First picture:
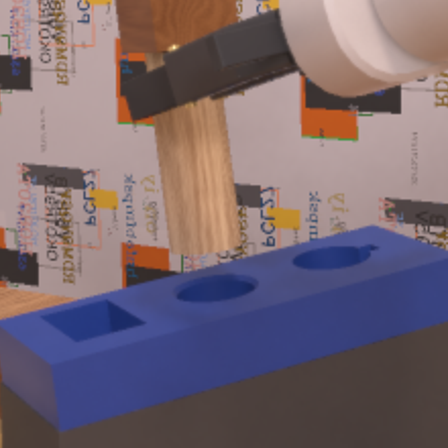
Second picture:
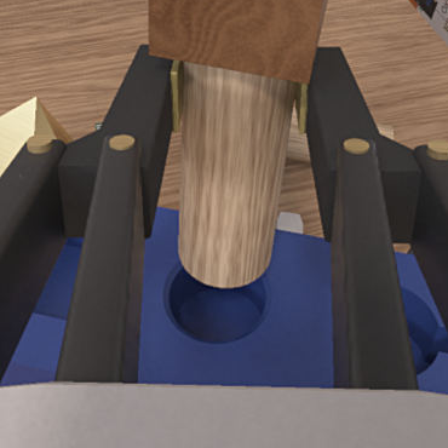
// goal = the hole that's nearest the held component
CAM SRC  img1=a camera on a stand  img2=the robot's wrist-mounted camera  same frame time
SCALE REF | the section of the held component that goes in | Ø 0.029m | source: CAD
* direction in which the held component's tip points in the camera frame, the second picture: [-0.06, 0.80, 0.60]
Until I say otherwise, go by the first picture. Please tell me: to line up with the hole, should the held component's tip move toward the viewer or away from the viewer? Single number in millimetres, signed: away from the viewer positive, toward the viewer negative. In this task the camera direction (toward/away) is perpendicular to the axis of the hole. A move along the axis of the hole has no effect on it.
-6
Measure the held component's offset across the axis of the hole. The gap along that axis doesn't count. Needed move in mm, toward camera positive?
6 mm
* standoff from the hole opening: 15 mm
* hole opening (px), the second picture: [217, 292]
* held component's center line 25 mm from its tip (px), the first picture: [198, 185]
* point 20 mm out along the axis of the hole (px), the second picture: [216, 255]
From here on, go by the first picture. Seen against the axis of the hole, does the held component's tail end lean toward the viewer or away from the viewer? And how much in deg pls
6 degrees away
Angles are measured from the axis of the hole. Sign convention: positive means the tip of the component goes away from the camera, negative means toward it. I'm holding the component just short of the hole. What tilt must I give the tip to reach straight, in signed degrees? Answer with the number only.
6
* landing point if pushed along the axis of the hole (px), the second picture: [225, 276]
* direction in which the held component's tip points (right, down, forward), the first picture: [0.13, 0.99, 0.04]
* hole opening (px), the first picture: [215, 287]
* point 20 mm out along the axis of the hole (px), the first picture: [209, 239]
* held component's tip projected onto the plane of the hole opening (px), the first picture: [210, 283]
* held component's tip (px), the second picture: [224, 248]
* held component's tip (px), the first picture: [206, 247]
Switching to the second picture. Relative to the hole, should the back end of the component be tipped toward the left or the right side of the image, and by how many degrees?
Toward the left side, 4 degrees
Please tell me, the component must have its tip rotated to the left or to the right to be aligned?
To the right.
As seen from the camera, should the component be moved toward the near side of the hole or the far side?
near
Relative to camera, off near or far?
Far
